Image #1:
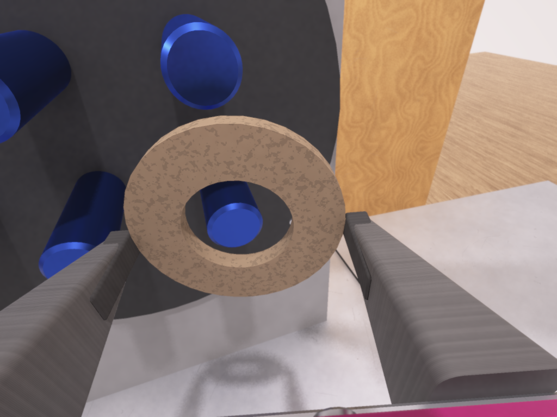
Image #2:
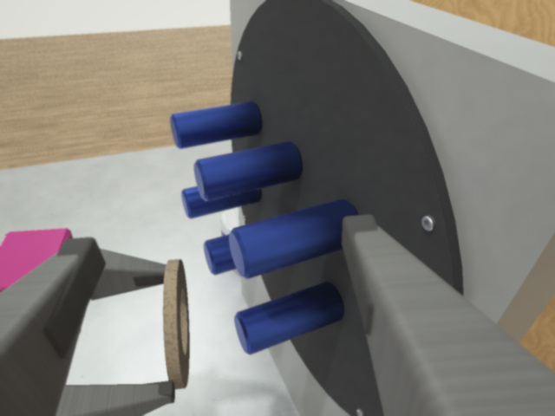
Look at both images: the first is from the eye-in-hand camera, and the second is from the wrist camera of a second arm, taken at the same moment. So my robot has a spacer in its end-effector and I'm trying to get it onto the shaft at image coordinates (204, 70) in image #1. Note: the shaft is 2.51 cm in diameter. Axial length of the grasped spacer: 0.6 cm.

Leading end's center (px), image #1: (239, 216)
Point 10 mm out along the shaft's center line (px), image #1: (207, 77)
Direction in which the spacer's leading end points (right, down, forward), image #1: [-0.04, -0.59, 0.81]
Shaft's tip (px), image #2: (236, 254)
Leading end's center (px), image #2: (184, 320)
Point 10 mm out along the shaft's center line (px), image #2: (216, 260)
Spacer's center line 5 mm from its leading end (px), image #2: (173, 321)
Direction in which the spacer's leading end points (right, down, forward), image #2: [0.99, -0.06, 0.14]
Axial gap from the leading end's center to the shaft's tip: 29 mm
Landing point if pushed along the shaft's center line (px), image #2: (238, 302)
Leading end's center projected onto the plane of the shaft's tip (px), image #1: (224, 172)
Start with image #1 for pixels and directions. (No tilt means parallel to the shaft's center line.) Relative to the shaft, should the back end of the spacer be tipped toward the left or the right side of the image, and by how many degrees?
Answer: Toward the right side, 15 degrees
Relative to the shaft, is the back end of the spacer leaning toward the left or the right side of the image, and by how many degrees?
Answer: Toward the left side, 15 degrees
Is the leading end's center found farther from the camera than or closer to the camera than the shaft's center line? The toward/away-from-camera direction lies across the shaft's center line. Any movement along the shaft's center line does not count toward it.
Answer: Farther
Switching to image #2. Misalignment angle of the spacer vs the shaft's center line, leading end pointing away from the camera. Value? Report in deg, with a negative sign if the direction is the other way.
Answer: -9
